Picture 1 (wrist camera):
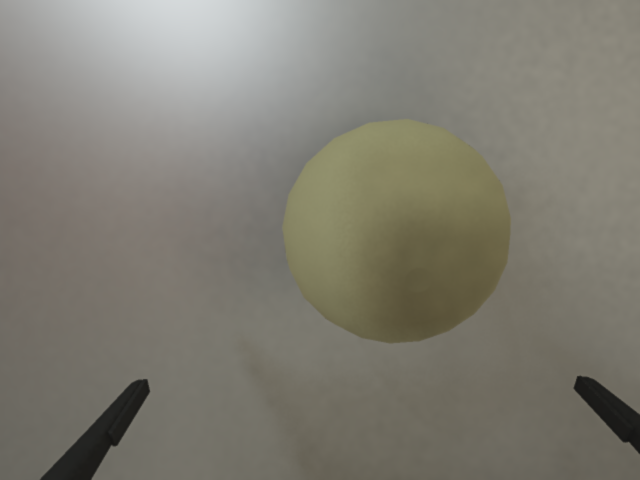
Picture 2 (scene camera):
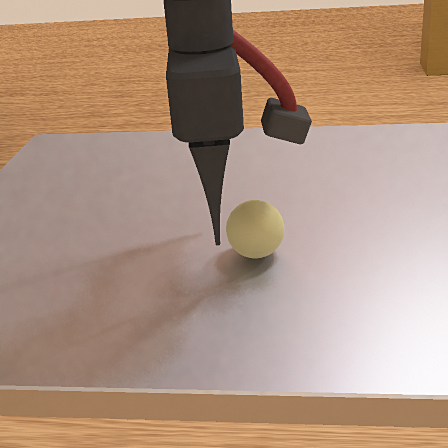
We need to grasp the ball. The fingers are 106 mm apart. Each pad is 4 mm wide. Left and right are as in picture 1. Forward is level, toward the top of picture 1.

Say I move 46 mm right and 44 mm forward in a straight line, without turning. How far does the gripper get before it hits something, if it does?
About 52 mm
